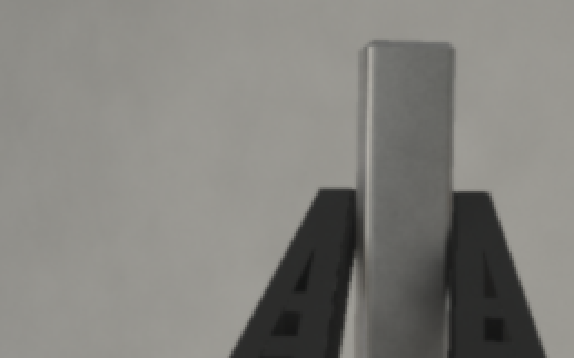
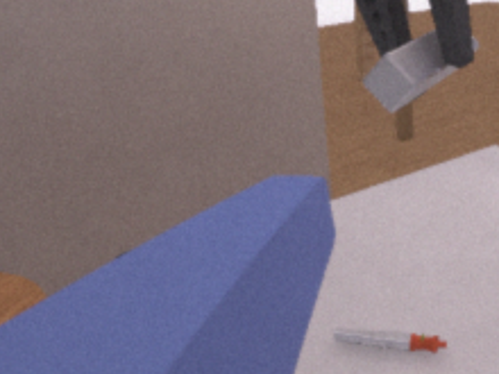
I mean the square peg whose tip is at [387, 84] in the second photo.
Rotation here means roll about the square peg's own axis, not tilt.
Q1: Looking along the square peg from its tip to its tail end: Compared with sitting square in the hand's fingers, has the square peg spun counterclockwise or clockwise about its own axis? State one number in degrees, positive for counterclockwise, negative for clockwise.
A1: +12
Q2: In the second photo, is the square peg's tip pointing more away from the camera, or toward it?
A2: Toward
